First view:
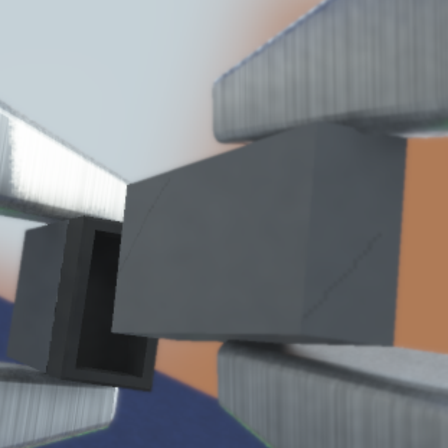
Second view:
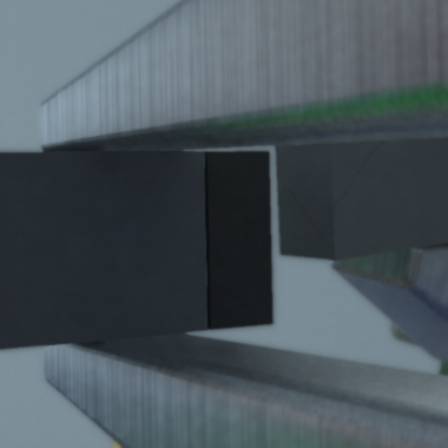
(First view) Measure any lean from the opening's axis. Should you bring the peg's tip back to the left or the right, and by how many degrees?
The right, 5.8°
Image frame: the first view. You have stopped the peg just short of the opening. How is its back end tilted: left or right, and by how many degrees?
Right, 5.8°
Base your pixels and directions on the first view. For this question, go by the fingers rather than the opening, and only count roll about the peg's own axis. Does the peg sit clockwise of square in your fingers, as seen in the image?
Yes
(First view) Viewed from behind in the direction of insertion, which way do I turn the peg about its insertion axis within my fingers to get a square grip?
Anticlockwise
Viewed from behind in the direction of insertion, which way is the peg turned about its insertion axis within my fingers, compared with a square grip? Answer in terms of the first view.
Clockwise
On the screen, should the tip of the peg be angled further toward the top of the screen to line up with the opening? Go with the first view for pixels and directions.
Yes
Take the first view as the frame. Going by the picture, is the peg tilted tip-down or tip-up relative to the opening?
tip-down
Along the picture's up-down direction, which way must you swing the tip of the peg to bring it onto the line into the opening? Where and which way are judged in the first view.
Upward
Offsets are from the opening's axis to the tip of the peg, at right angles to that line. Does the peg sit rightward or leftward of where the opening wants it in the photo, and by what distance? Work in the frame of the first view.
Rightward, 1 mm
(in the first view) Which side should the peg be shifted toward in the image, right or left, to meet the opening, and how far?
Left, 1 mm
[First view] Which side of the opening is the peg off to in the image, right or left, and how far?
Right, 1 mm
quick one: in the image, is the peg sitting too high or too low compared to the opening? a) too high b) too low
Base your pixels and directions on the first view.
a
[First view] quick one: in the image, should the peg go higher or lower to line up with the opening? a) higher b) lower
b
